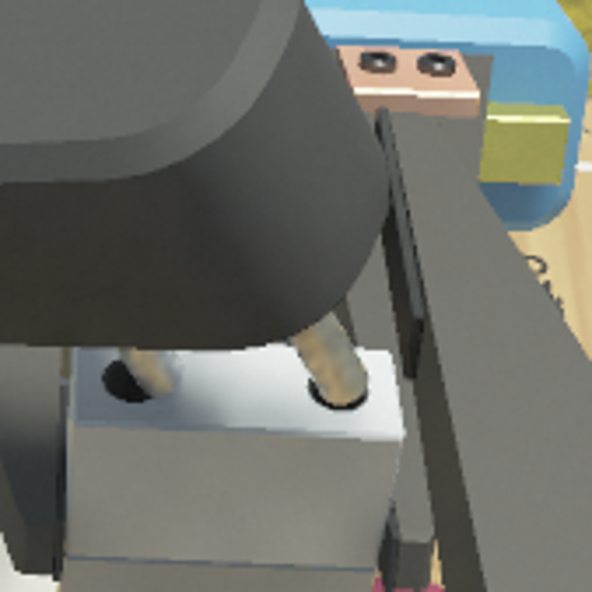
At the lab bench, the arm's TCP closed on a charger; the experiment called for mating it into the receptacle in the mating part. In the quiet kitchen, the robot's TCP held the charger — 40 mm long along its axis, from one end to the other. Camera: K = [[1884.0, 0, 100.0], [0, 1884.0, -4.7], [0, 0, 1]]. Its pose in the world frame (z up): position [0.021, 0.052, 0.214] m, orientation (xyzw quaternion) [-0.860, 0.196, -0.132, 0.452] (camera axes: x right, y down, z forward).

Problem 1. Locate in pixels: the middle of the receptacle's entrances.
(235, 384)
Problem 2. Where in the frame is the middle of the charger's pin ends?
(253, 383)
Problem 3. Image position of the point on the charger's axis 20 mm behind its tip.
(155, 230)
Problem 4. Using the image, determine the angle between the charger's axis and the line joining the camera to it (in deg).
48 degrees
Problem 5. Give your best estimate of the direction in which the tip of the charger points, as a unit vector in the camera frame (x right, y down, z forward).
[0.45, 0.74, 0.50]
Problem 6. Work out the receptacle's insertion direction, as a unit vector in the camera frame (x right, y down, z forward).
[-0.05, 0.82, 0.57]
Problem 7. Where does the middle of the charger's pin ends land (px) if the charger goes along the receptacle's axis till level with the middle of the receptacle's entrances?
(247, 424)
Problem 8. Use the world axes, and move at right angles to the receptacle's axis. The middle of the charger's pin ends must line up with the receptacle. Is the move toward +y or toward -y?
+y
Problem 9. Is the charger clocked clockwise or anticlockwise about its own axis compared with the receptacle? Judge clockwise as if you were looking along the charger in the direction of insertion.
clockwise
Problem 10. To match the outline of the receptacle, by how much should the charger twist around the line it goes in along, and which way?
Anticlockwise, 26°.
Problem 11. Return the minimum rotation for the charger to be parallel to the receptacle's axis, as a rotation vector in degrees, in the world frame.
[14, 26, 0]
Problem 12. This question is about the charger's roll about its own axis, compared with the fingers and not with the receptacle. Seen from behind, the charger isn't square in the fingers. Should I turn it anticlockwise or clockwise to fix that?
anticlockwise
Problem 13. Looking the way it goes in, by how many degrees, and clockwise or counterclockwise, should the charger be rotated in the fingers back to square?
It should be rotated 26° counterclockwise back to square.
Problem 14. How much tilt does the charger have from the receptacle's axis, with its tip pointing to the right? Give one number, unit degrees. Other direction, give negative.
29
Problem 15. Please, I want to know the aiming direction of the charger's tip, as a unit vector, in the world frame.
[0.44, -0.22, -0.87]
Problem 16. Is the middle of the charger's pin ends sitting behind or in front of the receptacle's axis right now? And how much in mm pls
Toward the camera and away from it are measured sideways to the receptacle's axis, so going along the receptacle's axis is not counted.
in front, 5 mm
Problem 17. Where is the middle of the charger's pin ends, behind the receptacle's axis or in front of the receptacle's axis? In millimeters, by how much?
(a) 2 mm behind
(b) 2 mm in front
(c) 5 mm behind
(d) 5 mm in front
d
